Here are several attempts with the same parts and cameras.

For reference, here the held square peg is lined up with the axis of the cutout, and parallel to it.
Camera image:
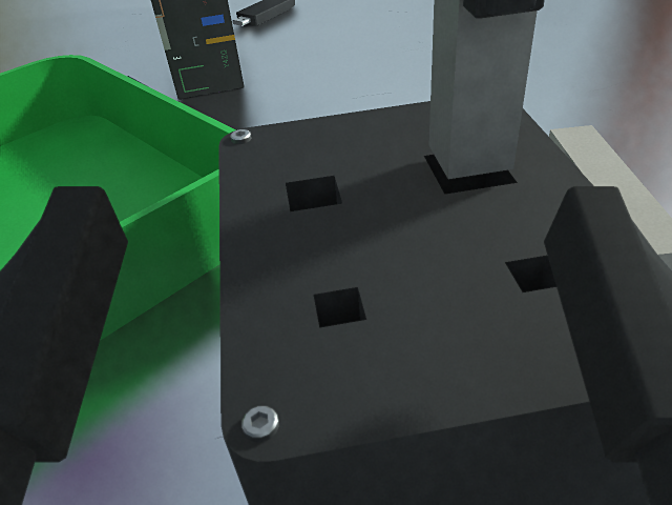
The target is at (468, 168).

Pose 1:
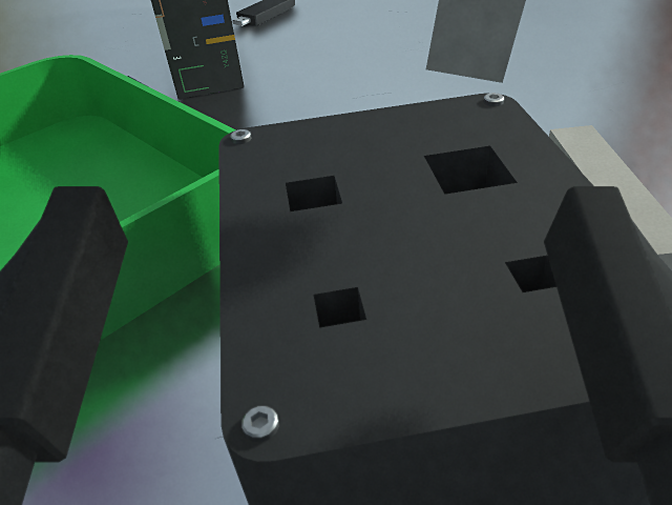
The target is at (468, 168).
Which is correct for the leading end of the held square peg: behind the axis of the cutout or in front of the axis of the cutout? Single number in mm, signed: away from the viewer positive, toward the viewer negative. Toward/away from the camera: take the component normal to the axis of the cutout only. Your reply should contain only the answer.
-1.0
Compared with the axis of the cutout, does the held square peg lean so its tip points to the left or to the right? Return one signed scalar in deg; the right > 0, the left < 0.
-8.7

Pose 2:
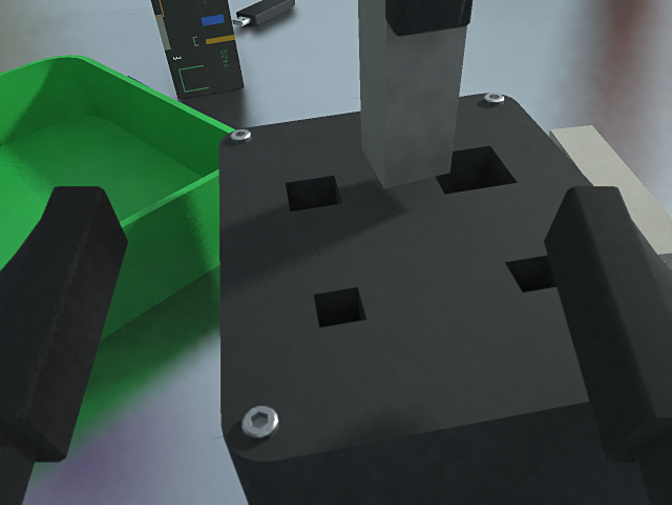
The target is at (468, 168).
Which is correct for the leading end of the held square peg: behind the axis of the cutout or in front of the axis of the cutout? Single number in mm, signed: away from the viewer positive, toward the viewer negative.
-6.9
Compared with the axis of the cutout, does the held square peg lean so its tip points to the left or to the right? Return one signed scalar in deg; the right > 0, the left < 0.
-2.2
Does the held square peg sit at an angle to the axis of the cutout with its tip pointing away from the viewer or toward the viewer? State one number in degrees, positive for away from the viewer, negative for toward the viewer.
6.0

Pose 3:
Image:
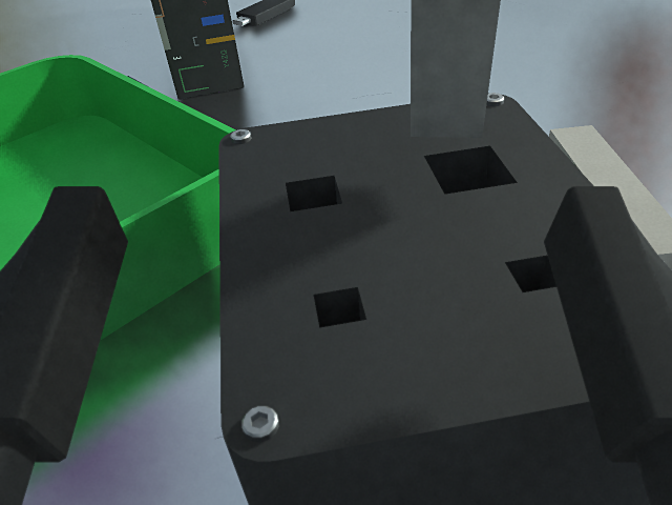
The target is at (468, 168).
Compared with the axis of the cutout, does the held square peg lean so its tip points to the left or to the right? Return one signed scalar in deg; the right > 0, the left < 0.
-0.8
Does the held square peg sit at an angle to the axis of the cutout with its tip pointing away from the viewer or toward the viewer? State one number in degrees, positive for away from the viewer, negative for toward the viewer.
12.3

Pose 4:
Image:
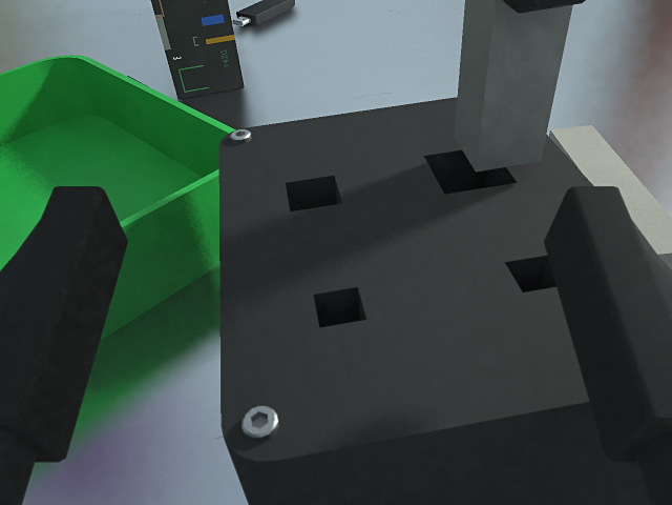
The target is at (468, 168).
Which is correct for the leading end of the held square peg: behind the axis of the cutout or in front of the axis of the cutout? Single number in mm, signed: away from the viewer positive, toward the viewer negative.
2.3
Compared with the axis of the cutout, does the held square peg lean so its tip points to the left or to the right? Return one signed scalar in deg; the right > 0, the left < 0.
-0.8
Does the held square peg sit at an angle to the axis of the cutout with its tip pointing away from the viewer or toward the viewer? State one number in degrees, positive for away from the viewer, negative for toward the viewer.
2.3

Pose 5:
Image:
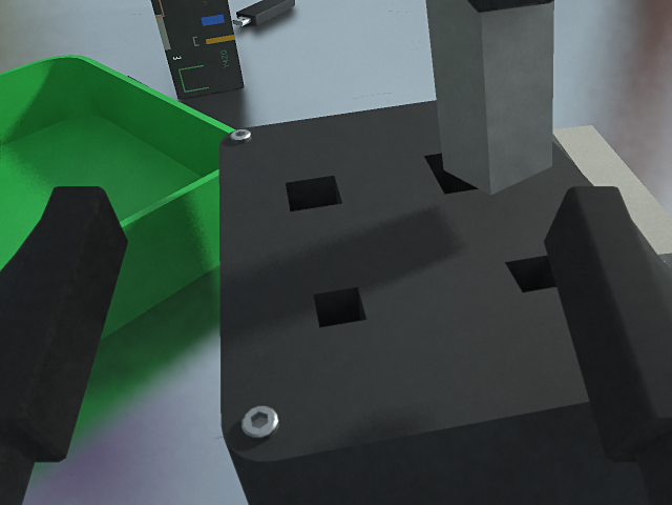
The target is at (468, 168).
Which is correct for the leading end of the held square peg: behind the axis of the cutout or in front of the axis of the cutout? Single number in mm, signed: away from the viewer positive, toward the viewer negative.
-13.6
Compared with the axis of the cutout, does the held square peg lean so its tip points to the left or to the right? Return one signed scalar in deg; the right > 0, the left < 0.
8.5
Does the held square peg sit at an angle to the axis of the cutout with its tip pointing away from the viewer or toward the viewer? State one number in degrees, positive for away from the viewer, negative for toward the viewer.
-4.4

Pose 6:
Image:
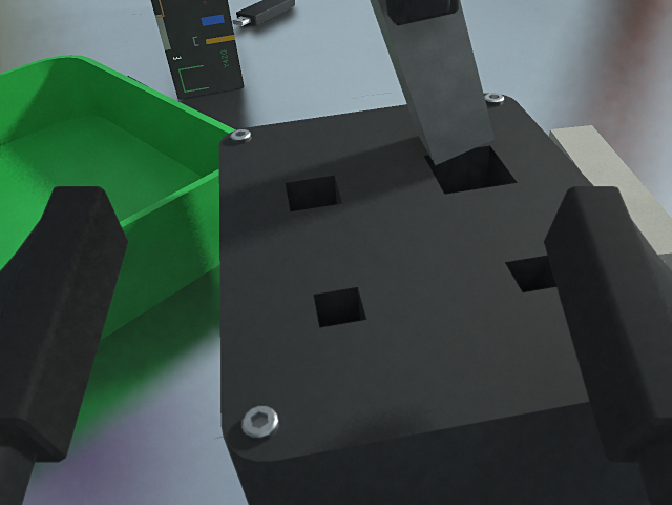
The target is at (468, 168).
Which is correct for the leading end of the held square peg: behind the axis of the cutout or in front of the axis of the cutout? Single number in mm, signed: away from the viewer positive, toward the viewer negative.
9.2
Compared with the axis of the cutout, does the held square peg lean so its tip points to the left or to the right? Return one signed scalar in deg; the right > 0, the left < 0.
16.9
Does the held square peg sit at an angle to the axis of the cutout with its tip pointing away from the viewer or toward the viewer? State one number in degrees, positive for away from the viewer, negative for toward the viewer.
6.8

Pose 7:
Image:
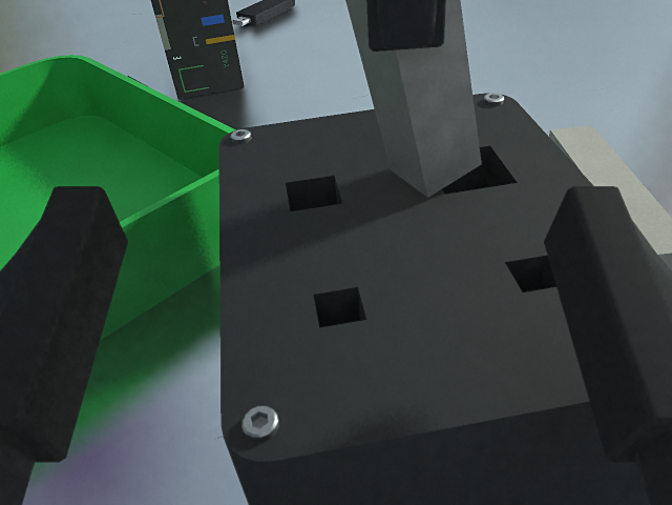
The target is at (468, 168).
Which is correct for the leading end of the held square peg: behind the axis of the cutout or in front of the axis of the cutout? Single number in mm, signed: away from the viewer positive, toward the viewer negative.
-2.8
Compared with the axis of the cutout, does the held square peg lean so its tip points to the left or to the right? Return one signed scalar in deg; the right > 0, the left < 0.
10.7
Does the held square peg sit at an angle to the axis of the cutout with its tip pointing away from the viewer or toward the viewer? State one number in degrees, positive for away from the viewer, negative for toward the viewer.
5.4
